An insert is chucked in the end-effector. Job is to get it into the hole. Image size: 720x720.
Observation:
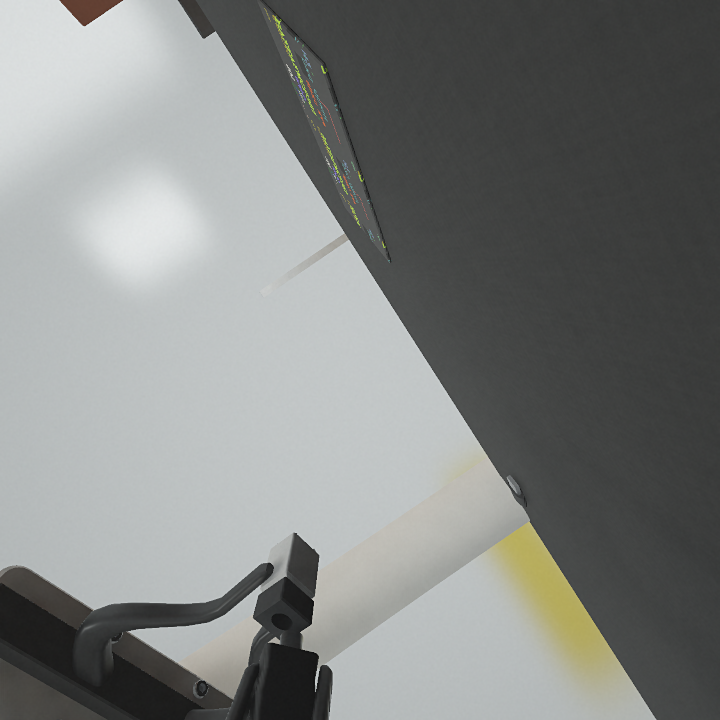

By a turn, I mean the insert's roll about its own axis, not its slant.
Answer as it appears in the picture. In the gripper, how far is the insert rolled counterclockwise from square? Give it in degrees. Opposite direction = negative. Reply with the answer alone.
-19.0
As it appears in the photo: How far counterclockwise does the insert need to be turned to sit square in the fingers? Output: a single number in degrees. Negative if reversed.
19.0
